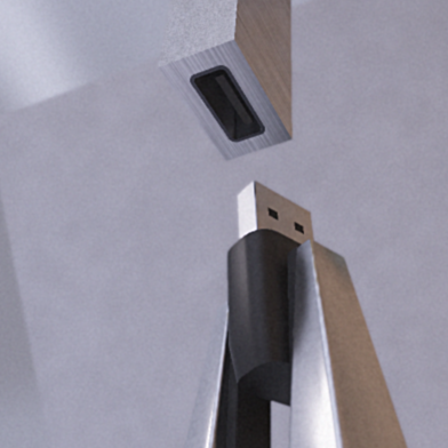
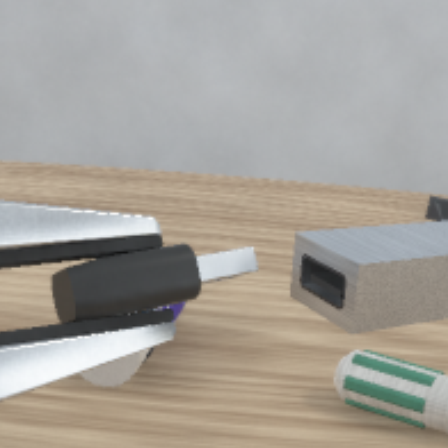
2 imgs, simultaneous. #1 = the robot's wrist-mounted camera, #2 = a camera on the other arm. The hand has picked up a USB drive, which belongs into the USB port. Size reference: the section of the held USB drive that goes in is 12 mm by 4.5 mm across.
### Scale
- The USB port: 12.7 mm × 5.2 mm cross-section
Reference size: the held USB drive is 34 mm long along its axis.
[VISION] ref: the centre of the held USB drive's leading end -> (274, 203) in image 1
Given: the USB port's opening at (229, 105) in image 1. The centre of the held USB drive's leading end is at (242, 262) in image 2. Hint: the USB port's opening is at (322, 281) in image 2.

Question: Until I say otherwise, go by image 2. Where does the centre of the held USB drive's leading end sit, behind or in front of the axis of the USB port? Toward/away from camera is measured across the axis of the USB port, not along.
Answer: Behind
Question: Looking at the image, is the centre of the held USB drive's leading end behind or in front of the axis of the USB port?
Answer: Behind
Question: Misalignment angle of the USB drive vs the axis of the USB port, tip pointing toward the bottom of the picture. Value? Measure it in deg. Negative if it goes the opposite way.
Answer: -4
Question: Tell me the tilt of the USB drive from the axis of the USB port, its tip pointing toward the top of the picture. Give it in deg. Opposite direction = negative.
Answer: 4
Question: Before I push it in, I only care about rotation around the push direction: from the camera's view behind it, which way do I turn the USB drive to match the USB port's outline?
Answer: Clockwise
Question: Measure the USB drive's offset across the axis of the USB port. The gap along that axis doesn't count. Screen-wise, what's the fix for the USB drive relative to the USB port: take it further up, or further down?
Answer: Take it further down on the screen.
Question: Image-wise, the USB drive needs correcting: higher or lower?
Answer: Lower
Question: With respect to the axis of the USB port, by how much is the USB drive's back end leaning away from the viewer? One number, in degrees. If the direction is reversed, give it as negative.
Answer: 1
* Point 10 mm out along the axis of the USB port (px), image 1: (225, 150)
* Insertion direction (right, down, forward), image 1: [-0.07, -0.80, 0.60]
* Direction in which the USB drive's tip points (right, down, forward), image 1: [-0.14, -0.78, 0.61]
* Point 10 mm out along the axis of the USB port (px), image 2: (272, 287)
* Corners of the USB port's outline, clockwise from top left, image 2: (304, 256), (344, 278), (341, 307), (301, 284)
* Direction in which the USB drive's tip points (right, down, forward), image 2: [0.85, -0.18, 0.49]
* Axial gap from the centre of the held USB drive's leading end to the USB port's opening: 7.6 mm
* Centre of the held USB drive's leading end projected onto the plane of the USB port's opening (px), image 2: (277, 259)
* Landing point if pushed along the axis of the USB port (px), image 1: (275, 171)
